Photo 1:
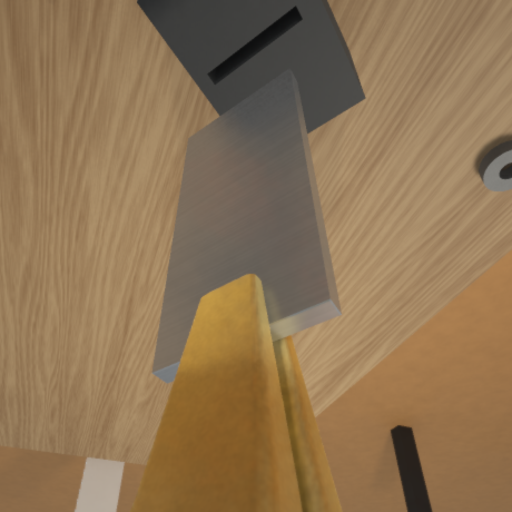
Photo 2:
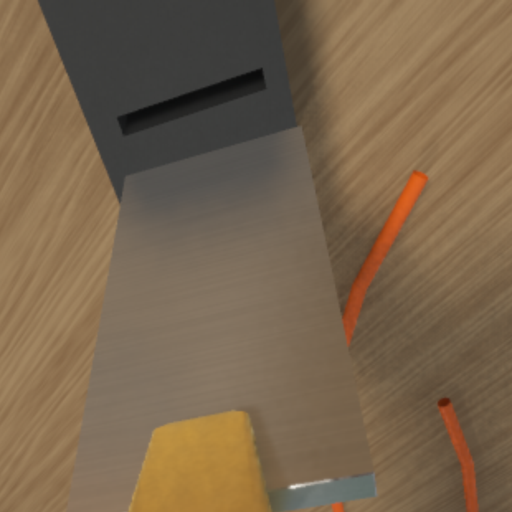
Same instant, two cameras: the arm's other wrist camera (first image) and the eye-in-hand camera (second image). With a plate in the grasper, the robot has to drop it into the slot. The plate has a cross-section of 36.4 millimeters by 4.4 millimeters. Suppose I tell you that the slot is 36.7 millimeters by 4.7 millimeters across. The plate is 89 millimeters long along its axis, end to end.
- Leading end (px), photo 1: (240, 111)
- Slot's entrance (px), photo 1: (252, 47)
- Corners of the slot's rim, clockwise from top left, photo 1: (207, 74), (295, 5), (302, 19), (214, 85)
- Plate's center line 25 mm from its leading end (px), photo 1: (239, 154)
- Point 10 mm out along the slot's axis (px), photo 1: (253, 60)
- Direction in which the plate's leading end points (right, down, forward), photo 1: [0.00, -0.78, 0.63]
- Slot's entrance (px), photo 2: (190, 103)
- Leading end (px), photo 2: (213, 162)
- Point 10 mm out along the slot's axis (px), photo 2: (190, 118)
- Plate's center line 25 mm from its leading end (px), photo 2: (214, 225)
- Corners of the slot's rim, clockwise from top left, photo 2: (116, 117), (262, 67), (266, 89), (123, 136)
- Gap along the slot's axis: 38.2 mm
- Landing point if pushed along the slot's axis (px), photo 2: (210, 96)
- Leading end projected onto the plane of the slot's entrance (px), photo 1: (241, 57)
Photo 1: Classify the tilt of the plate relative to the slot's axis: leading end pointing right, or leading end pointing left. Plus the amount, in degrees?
0°
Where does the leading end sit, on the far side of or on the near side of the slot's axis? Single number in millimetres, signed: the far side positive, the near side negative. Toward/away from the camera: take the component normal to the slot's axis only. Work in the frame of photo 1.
2.9
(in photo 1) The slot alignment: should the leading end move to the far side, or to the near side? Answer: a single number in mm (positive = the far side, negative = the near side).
-2.9
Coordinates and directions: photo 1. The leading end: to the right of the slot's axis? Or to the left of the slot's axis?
Left
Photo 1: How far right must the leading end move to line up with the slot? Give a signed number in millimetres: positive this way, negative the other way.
4.2
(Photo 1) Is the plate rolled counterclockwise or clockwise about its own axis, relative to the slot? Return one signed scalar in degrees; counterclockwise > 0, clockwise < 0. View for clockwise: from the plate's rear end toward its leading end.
-1
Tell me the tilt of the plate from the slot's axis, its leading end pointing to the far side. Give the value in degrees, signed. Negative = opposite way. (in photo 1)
2
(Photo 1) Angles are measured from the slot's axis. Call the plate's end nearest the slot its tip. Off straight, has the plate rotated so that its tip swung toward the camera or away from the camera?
Away from the camera
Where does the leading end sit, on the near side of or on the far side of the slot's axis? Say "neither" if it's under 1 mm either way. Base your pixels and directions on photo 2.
Near side
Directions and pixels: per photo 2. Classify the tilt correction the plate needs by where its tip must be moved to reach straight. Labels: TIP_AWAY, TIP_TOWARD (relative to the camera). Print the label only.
TIP_AWAY
